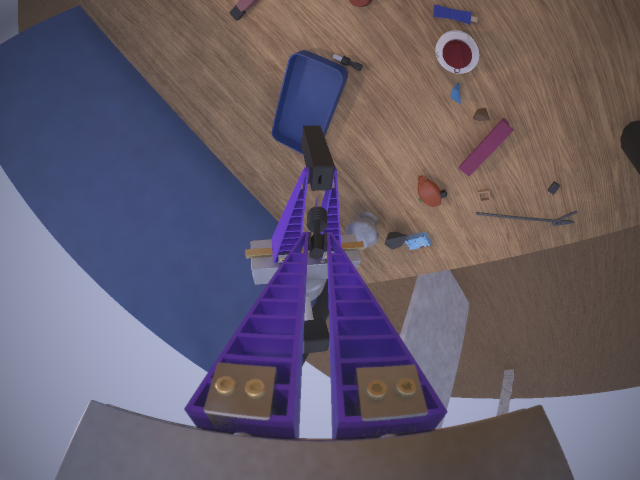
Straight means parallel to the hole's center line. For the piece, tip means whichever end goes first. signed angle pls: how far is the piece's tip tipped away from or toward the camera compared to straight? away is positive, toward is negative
+2°

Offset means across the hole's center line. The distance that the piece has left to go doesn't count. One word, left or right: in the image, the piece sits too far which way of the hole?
left

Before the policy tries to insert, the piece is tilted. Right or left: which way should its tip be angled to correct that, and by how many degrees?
Left, 10 degrees
